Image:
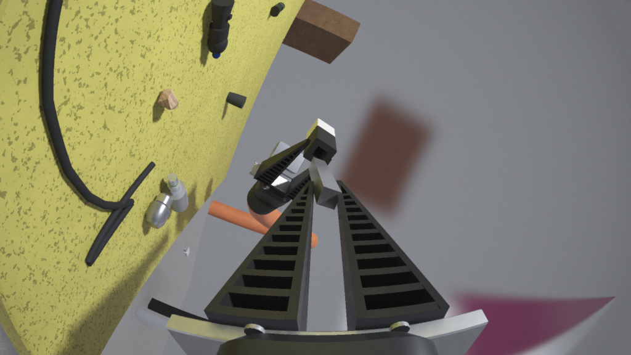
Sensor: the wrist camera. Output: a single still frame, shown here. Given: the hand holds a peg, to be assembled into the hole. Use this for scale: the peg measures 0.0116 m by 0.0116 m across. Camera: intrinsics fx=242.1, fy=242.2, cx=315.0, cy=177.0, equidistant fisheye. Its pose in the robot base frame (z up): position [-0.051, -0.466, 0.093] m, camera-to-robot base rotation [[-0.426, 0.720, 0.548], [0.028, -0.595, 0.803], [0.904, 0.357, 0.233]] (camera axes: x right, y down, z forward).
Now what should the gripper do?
Tilt the peg's back end 6 degrees to the left and 14 degrees further from the camera, pivoting on its leading end. Roll it 13 degrees clockwise, as seen from its back end. Shift the peg 2.4 mm to the right. Then guide it straight in.
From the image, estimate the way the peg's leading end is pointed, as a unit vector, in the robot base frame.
[0.35, 0.93, 0.05]
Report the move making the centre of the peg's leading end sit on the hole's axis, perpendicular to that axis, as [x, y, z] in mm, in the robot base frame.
[-1.4, 0.0, 2.0]
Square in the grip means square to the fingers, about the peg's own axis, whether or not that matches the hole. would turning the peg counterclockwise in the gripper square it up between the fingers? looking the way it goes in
yes
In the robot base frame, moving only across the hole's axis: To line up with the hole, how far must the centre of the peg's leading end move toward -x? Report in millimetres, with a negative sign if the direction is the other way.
+1.4
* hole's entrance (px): (319, 153)
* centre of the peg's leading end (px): (316, 164)
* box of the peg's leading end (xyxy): [308, 156, 325, 172]
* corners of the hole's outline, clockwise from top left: (318, 146), (328, 152), (321, 161), (311, 155)
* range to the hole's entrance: 24.0 cm
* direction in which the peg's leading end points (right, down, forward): [-0.08, -0.29, 0.95]
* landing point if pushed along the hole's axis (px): (317, 154)
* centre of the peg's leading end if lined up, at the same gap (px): (319, 164)
